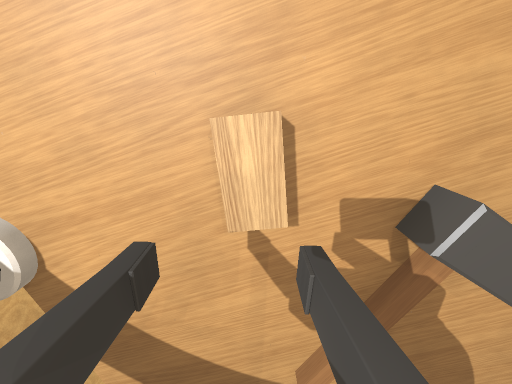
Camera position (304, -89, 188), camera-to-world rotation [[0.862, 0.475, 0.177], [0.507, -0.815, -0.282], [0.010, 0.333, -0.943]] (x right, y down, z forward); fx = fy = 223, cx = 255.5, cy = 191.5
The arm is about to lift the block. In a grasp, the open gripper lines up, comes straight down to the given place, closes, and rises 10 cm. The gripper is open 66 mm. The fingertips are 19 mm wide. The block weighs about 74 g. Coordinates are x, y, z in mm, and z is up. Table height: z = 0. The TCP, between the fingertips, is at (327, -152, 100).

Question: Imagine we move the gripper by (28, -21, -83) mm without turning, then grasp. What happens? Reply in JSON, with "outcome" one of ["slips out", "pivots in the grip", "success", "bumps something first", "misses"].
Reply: {"outcome": "slips out"}
